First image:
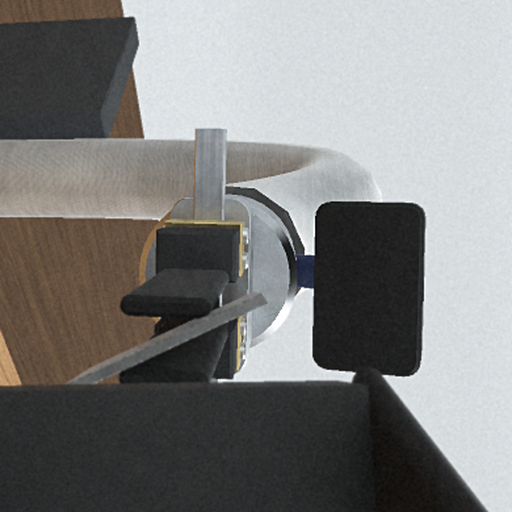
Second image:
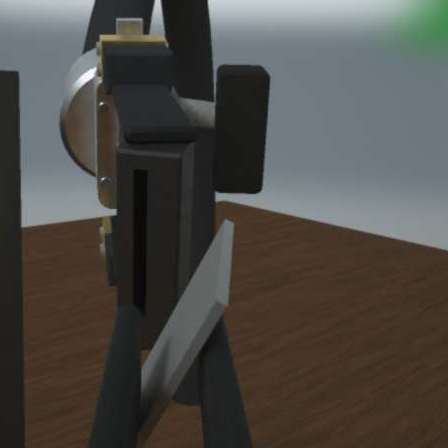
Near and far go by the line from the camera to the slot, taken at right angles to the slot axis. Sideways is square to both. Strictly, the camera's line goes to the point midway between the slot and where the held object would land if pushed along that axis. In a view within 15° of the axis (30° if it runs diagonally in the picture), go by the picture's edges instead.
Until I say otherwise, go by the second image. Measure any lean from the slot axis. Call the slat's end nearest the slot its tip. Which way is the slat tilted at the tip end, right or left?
Left
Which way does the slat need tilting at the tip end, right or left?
Right
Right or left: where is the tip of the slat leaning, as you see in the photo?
left
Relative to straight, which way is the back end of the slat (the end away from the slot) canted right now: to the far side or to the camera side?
Camera side
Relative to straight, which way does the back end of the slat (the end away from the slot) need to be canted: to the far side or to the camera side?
Far side
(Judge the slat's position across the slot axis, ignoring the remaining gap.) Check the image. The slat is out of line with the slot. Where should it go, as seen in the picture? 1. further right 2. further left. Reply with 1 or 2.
2
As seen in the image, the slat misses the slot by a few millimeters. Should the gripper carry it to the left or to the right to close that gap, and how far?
To the left, 15.8 mm
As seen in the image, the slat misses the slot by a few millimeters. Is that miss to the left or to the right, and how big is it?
To the right, 15.8 mm
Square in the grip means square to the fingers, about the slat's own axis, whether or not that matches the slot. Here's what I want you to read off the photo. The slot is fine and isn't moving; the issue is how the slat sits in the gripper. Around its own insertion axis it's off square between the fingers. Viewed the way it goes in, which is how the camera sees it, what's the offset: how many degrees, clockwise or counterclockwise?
26.5 degrees clockwise
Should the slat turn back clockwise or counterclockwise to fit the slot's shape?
counterclockwise
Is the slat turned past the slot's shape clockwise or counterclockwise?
clockwise
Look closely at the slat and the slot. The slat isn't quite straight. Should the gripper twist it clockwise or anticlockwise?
anticlockwise
